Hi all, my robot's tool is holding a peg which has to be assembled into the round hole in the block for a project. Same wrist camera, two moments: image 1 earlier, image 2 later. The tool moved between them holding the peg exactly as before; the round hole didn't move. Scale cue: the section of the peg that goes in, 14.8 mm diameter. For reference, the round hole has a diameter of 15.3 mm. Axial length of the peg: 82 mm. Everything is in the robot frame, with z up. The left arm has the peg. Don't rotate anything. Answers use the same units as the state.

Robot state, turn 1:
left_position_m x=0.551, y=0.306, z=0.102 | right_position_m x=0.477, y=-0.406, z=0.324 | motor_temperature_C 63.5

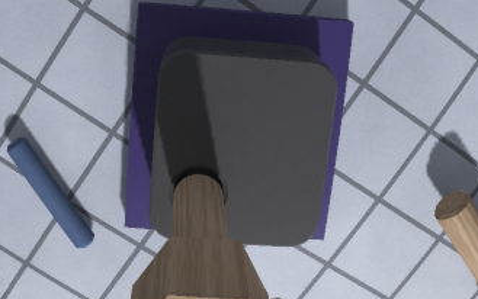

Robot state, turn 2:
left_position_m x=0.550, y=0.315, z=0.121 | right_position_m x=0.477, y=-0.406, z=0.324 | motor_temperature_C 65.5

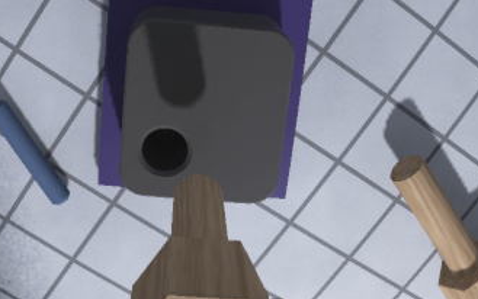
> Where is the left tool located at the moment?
x=0.550, y=0.315, z=0.121
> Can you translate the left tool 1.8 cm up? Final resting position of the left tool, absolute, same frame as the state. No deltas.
x=0.550, y=0.315, z=0.139
